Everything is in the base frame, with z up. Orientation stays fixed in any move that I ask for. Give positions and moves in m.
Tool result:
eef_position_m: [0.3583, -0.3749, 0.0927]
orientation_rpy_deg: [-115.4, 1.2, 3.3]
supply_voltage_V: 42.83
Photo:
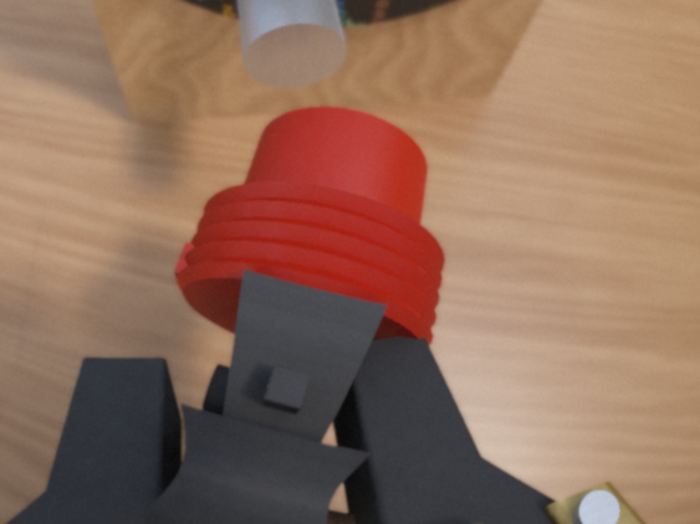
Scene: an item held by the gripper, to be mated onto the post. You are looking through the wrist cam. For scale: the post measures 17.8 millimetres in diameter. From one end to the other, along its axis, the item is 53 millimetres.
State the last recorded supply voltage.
42.83 V
